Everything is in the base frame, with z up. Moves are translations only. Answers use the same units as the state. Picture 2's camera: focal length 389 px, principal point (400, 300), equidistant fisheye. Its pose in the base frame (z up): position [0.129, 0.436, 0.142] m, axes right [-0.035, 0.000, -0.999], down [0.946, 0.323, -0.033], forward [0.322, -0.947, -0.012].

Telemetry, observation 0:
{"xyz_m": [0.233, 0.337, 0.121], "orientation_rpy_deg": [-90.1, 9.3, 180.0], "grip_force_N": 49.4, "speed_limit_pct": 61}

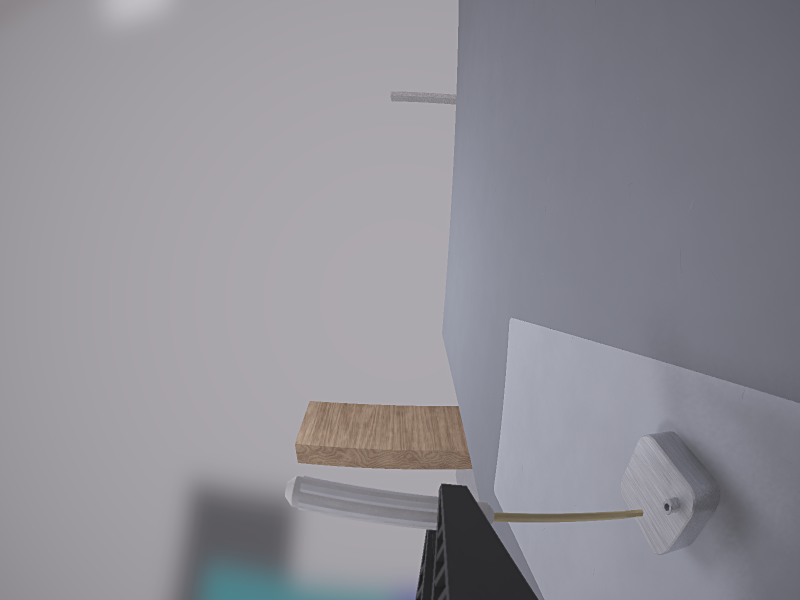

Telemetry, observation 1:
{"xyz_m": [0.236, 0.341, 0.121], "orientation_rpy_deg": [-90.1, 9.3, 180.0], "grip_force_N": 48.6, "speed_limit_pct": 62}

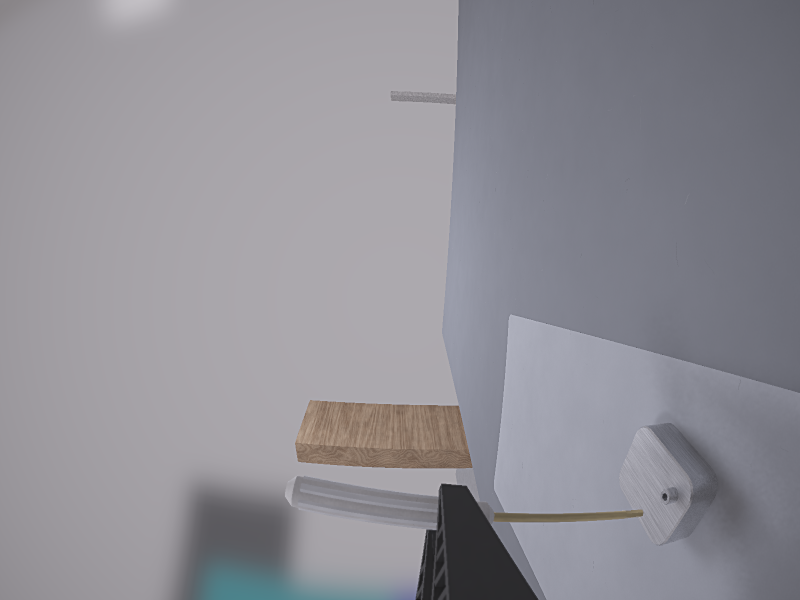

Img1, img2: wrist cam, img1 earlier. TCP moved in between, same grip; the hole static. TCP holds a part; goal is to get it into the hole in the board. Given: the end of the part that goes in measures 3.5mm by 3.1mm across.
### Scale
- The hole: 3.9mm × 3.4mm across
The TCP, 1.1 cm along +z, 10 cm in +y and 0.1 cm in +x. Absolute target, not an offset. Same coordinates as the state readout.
[0.237, 0.441, 0.132]

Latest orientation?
[-90.1, 9.3, 180.0]
